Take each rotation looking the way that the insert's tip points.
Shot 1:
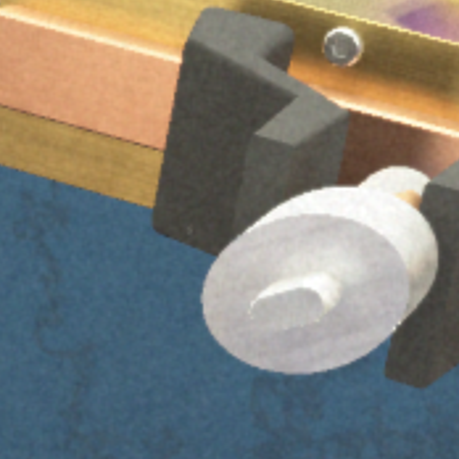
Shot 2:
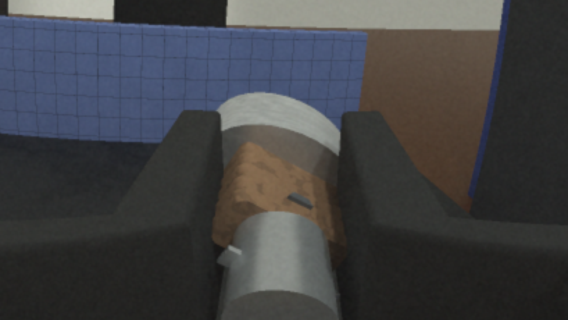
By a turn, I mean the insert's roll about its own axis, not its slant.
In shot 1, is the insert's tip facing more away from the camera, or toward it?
toward

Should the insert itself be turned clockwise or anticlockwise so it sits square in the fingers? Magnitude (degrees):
32° anticlockwise

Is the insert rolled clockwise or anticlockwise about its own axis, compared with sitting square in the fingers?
clockwise
